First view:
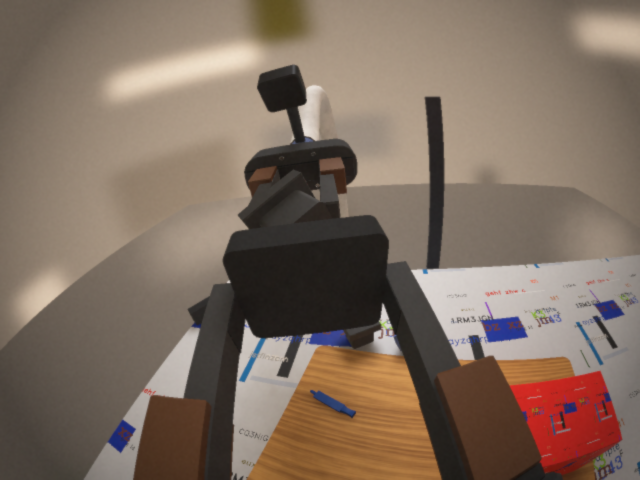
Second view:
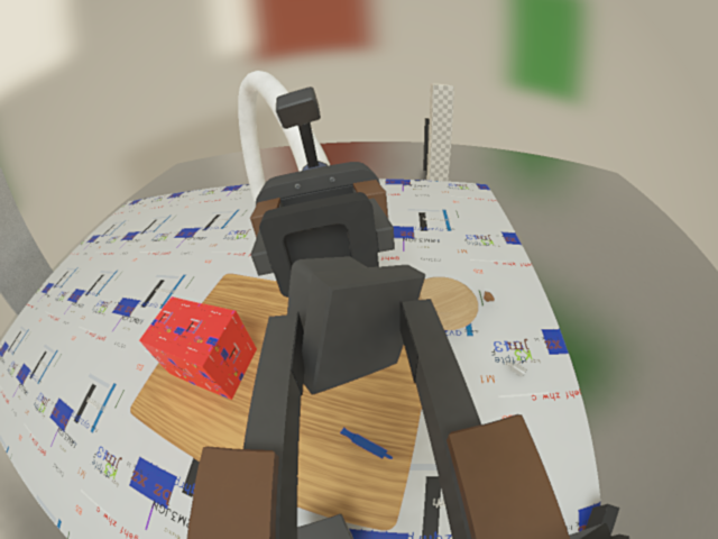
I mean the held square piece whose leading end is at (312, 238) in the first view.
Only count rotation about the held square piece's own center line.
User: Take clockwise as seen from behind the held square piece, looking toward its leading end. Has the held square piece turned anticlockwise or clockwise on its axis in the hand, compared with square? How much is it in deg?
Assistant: 20° clockwise
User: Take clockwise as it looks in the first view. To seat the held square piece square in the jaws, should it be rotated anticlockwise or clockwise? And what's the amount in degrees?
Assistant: 20° clockwise
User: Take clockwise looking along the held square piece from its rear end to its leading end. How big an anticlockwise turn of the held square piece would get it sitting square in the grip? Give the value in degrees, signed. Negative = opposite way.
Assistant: +20
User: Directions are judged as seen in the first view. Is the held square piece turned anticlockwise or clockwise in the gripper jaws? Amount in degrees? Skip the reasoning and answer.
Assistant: 20° anticlockwise
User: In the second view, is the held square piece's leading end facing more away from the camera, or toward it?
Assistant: away
